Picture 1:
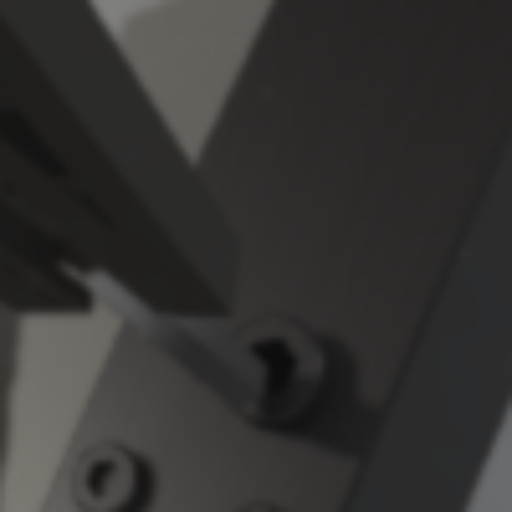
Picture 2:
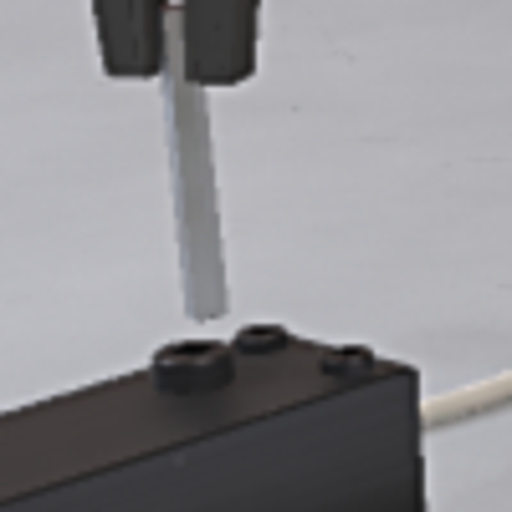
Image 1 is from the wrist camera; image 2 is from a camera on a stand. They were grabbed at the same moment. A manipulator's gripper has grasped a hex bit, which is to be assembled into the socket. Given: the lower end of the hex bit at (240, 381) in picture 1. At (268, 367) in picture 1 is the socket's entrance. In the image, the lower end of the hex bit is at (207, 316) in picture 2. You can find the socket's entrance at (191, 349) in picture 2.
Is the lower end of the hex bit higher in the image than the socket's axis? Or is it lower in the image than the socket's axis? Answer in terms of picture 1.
lower
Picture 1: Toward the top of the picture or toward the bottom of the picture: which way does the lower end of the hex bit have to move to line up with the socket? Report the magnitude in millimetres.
up, 2 mm
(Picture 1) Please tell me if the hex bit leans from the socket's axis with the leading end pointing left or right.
left
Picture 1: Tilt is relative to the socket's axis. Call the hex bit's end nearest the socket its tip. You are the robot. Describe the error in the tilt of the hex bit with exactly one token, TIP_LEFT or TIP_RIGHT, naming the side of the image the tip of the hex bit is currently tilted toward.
TIP_LEFT
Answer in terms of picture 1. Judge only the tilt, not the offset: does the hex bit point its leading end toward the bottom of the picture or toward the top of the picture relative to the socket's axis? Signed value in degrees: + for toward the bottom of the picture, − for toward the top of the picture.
-1
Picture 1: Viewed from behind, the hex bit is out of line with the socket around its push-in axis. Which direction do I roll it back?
Clockwise
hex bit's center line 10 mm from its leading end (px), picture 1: (202, 347)
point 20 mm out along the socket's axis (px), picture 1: (178, 291)
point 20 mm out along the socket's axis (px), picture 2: (180, 175)
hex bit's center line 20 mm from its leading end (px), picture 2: (189, 140)
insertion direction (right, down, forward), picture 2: [0.04, 0.99, 0.13]
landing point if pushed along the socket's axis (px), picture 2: (209, 345)
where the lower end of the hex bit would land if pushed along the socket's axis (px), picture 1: (254, 392)
